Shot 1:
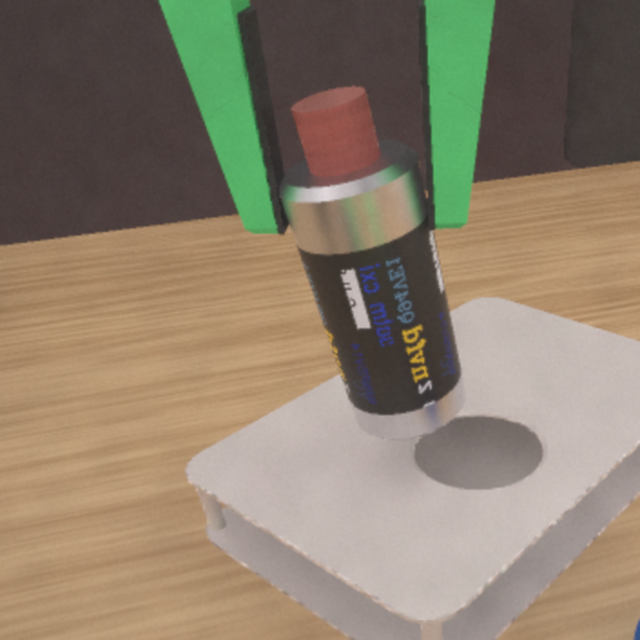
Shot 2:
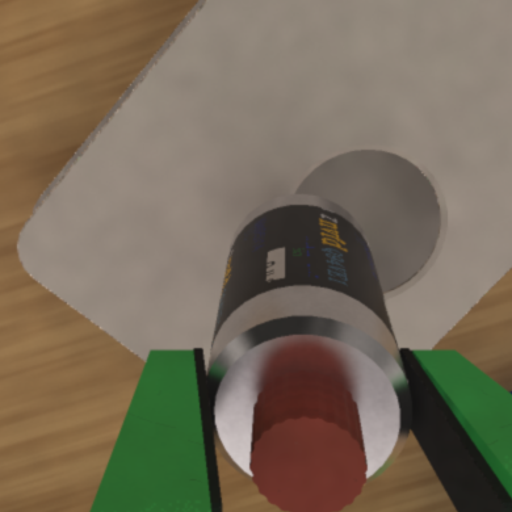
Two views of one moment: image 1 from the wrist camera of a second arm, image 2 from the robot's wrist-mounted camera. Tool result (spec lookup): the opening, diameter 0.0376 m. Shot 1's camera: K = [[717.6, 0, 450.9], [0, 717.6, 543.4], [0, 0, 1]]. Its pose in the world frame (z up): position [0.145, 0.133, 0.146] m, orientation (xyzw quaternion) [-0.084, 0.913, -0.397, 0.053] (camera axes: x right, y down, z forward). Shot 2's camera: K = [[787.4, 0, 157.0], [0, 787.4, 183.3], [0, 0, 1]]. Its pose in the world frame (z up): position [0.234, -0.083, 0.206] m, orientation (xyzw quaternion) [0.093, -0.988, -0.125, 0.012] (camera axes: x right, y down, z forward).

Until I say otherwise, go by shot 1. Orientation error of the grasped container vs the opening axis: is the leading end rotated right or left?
right
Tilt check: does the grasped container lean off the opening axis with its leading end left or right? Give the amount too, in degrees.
9 deg right
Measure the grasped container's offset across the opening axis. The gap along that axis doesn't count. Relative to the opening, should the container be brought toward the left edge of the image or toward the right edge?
It should be brought toward the right edge.
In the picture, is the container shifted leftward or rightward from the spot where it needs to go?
It's shifted leftward.
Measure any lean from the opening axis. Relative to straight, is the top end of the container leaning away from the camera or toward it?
It leans 2 degrees toward the camera.
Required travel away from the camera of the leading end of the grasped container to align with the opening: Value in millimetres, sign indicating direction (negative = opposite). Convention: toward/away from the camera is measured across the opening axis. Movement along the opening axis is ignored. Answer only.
2
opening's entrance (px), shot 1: (478, 447)
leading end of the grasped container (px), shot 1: (412, 409)
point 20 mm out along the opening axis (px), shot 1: (477, 386)
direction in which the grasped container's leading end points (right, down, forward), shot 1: [0.18, 0.70, 0.69]
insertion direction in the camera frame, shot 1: [0.03, 0.73, 0.68]
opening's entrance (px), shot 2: (364, 226)
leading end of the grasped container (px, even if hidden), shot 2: (298, 257)
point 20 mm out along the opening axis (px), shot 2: (387, 254)
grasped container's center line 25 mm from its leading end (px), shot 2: (300, 304)
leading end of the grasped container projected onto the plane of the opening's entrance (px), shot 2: (288, 236)
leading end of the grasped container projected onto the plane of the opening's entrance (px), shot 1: (415, 453)
